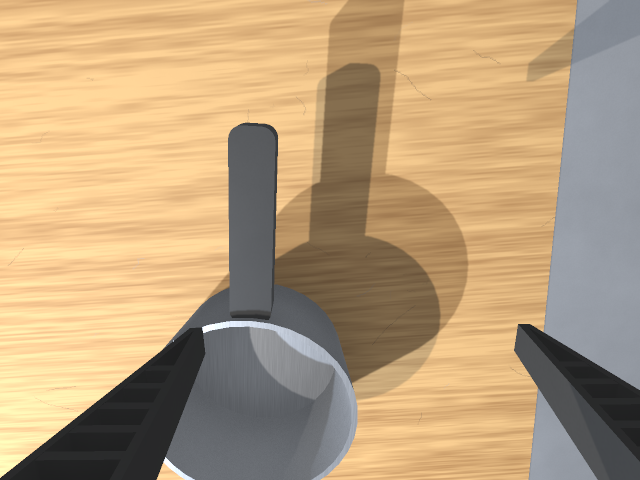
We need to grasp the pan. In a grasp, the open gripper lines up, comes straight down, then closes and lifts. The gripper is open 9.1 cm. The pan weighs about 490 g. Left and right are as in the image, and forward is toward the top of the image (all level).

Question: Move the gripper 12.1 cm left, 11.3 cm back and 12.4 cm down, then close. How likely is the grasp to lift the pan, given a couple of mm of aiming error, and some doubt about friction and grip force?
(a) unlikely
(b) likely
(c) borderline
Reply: b
